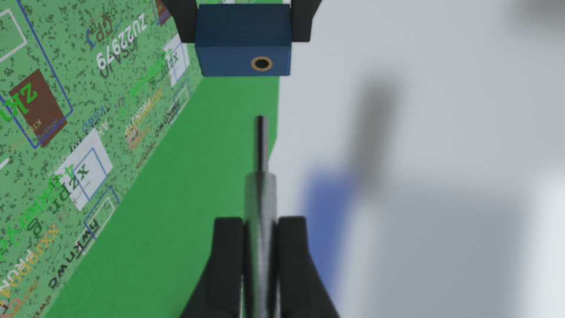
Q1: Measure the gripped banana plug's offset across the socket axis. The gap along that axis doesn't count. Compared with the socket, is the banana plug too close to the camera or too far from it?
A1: Too close
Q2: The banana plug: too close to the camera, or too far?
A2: Too close
